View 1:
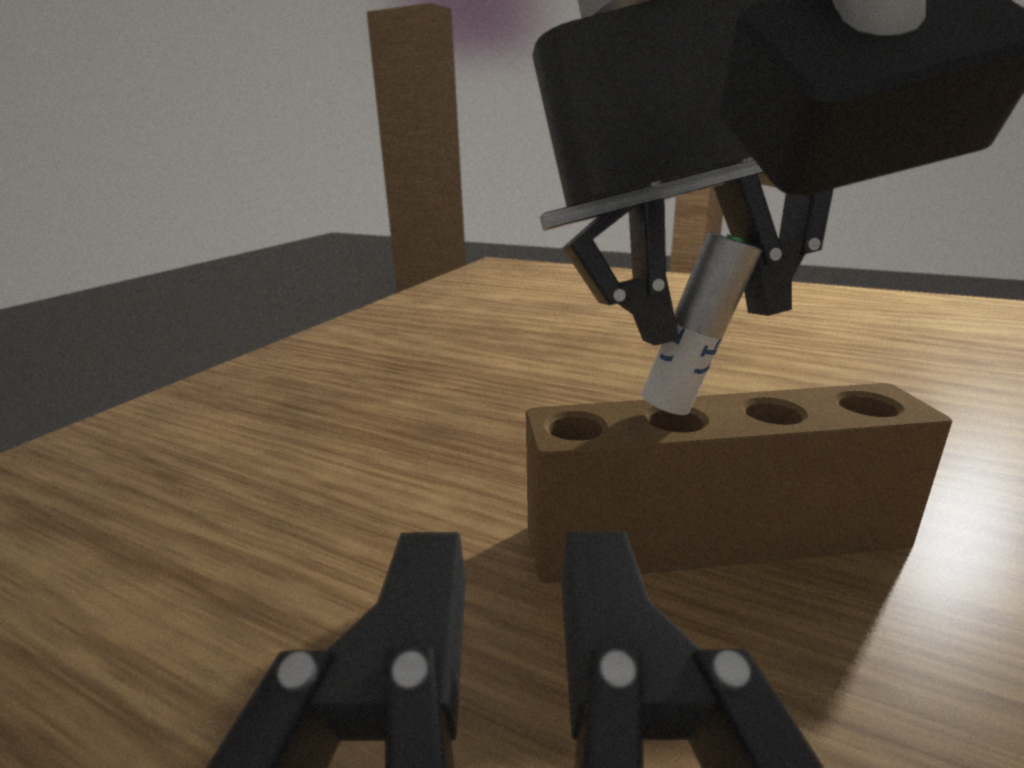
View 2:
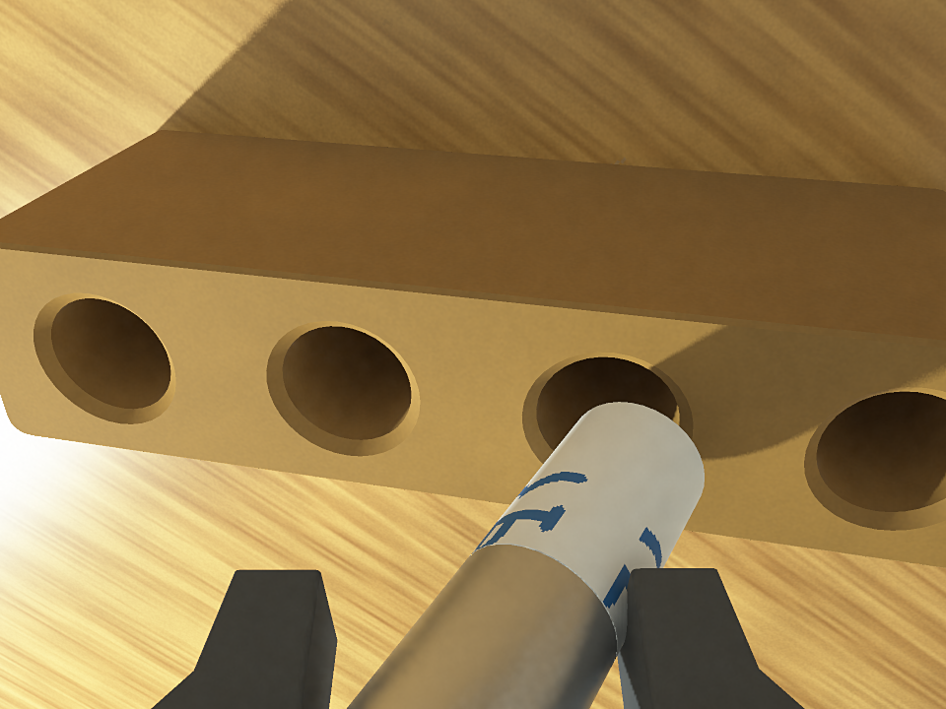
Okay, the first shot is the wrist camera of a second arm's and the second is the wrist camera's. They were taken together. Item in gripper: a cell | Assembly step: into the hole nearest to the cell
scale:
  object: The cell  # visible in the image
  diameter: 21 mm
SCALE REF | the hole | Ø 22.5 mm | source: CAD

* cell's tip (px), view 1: (664, 403)
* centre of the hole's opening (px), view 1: (676, 417)
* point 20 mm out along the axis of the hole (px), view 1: (680, 373)
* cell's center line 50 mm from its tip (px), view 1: (713, 290)
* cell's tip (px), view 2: (635, 461)
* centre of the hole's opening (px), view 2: (605, 425)
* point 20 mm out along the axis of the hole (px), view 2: (595, 509)
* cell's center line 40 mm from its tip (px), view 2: (512, 649)
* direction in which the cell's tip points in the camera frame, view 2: [0.50, -0.45, 0.74]
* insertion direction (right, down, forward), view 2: [0.20, -0.51, 0.84]
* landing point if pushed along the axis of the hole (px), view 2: (637, 436)
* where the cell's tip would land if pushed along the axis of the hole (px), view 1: (663, 416)
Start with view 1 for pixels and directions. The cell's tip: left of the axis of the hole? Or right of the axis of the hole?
left
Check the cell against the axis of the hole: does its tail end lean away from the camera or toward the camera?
away
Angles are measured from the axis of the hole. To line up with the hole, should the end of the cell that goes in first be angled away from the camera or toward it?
away
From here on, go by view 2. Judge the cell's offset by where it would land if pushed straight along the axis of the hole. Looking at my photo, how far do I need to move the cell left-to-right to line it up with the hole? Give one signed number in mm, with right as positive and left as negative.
-5.0 mm
